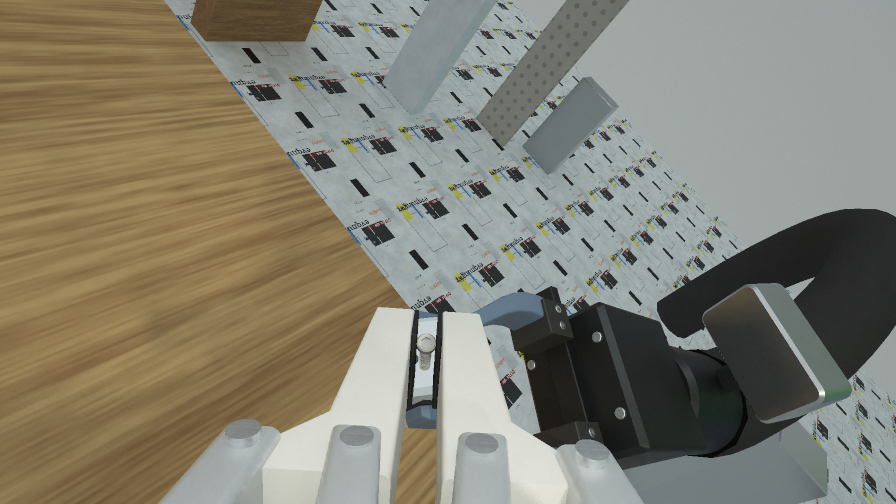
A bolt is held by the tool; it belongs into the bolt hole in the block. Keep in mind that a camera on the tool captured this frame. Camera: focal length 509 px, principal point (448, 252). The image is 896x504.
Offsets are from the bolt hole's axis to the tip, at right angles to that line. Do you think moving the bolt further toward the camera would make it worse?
Yes
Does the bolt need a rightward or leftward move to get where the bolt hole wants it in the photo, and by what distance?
Leftward, 3.4 mm
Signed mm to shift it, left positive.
3.4 mm
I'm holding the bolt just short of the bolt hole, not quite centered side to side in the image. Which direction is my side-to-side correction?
Leftward.
